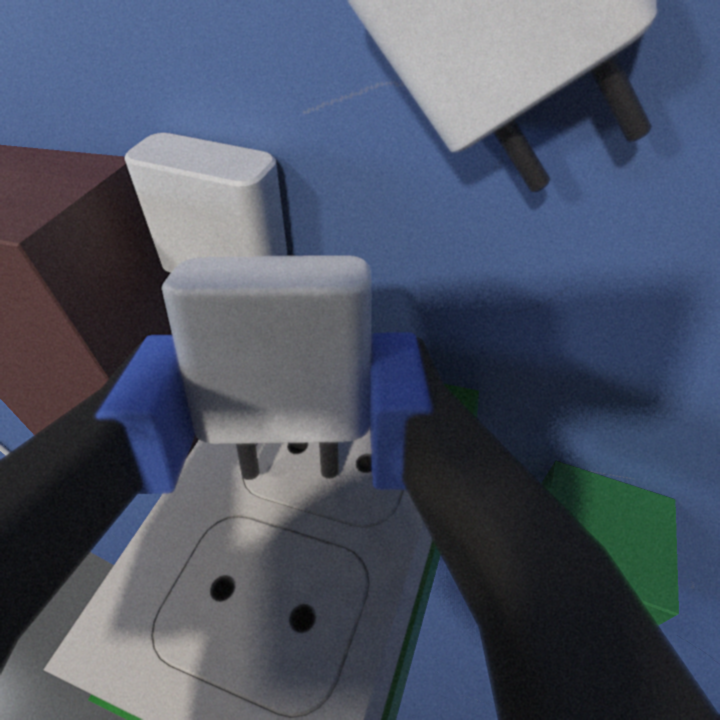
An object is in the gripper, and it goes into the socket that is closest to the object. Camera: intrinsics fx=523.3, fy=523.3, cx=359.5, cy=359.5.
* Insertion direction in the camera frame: [0.11, 0.69, 0.72]
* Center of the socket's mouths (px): (331, 454)

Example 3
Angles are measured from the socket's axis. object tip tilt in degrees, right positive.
-10

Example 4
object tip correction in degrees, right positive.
10
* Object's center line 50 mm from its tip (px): (270, 282)

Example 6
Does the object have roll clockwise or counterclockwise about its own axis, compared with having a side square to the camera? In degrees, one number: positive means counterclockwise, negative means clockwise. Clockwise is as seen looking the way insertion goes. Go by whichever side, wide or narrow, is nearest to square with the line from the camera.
-9

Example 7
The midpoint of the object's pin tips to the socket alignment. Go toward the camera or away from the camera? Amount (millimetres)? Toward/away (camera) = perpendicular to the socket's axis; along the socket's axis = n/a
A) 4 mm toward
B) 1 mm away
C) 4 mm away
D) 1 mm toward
C

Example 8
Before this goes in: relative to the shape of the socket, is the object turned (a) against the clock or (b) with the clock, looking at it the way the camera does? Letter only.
a

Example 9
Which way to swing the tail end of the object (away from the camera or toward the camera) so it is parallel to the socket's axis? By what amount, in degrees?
Toward, 11°
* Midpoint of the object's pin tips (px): (290, 474)
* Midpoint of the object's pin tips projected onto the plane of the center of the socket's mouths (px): (292, 480)
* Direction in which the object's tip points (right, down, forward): [0.00, 0.84, 0.54]

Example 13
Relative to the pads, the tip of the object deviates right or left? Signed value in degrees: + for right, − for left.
0
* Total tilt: 15°
